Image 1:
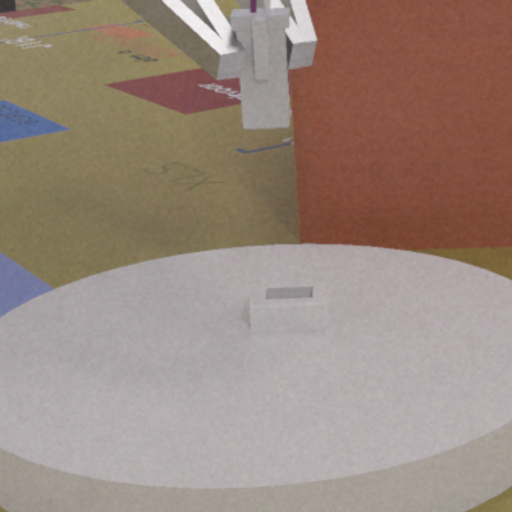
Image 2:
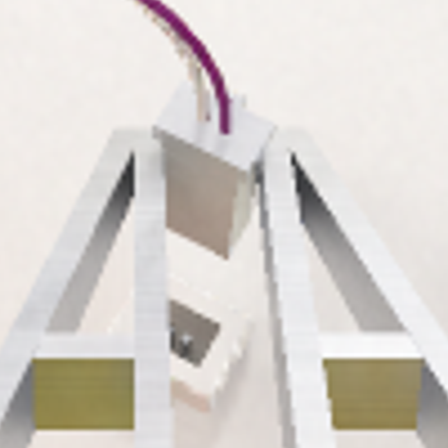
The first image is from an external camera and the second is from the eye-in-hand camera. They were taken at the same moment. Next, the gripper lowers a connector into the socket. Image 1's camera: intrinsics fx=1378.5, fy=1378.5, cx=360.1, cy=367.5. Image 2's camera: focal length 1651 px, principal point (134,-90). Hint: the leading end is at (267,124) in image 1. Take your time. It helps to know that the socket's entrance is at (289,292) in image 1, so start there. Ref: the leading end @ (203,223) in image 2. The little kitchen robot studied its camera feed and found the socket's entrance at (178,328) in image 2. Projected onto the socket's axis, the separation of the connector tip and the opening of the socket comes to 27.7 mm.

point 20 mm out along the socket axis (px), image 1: (281,172)
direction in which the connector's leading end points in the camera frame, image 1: [0.03, 0.89, 0.45]
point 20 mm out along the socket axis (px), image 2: (182,250)
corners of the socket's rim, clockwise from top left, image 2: (157,290), (222,325), (199,367), (133,332)
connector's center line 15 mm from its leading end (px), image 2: (213,137)
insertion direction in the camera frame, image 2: [0.00, 0.57, 0.82]
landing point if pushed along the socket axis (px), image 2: (194,335)
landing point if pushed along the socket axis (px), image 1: (278,293)

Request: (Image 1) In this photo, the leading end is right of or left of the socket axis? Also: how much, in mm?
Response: left, 1.8 mm

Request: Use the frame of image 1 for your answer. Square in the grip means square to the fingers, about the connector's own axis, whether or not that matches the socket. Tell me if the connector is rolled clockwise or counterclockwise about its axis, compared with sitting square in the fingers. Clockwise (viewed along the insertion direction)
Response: clockwise
